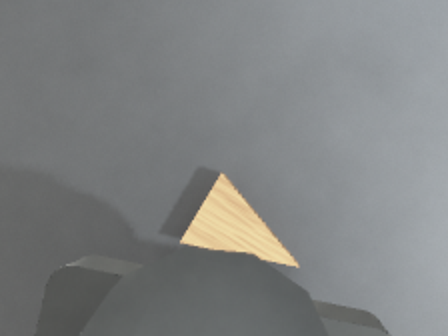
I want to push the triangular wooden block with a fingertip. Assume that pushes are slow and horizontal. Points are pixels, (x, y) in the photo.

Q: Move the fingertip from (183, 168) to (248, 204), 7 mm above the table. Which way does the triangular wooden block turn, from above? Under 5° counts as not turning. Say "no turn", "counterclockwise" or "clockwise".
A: clockwise
